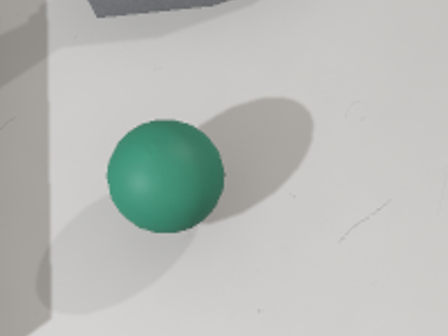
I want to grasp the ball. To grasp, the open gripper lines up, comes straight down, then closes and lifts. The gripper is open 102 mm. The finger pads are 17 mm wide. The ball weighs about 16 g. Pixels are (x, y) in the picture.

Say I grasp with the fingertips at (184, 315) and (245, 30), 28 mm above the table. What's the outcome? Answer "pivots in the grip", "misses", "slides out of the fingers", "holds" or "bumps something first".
slides out of the fingers
